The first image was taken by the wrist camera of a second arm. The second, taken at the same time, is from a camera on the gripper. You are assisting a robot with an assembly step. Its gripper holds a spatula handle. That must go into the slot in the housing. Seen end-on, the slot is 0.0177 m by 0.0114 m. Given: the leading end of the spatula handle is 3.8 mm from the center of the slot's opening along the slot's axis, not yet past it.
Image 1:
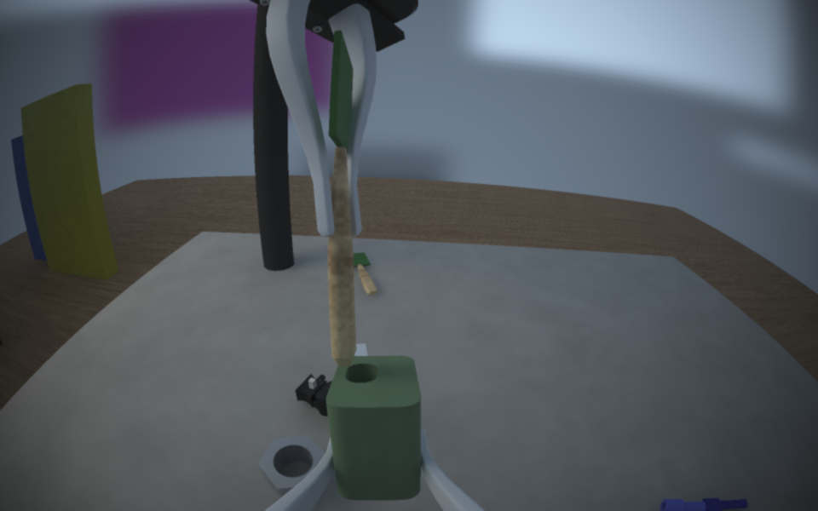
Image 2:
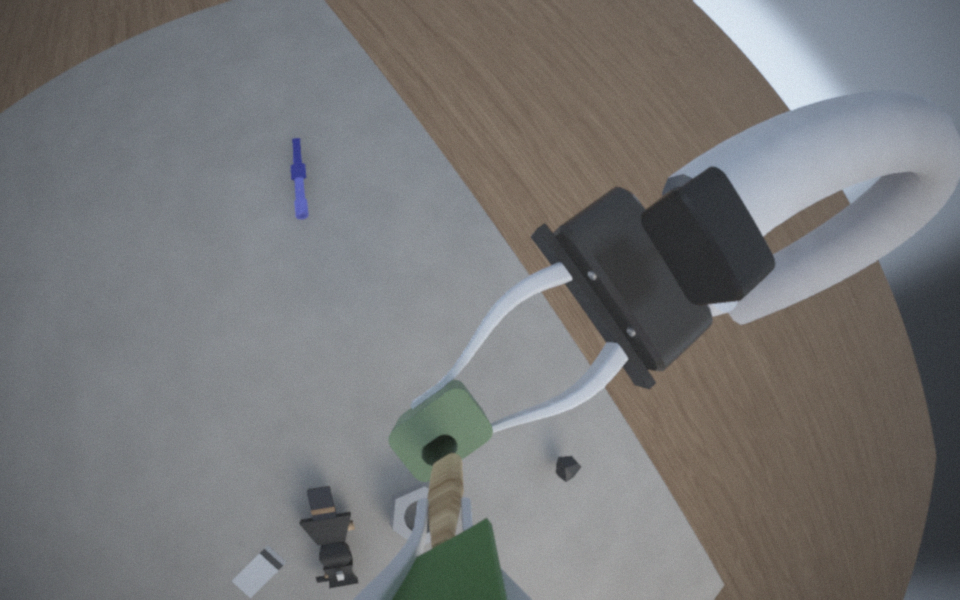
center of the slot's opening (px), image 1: [361, 372]
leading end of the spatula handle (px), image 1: [345, 362]
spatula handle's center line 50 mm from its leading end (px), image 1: [340, 221]
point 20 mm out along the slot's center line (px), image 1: [359, 319]
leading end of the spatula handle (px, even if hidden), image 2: [447, 462]
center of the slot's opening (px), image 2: [439, 450]
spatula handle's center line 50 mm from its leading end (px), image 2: [444, 509]
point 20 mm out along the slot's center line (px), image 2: [438, 463]
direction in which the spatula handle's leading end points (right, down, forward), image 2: [-0.05, 0.08, 1.00]
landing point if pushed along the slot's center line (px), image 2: [447, 460]
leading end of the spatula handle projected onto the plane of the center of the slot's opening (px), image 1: [345, 372]

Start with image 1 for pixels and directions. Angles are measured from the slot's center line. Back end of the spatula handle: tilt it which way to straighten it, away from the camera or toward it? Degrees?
Toward the camera, 2°

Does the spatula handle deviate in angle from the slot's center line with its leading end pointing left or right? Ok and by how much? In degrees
0 degrees

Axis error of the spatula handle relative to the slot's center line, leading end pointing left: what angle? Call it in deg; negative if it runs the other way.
0

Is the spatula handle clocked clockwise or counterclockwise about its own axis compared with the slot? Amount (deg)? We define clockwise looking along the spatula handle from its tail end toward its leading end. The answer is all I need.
clockwise, 2 degrees

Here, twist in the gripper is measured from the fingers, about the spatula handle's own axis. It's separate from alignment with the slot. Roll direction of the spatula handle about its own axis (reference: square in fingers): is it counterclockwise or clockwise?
counterclockwise

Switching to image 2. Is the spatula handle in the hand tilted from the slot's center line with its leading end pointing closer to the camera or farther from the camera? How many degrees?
closer, 1 degree

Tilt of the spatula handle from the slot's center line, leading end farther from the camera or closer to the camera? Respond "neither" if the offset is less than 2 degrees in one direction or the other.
neither
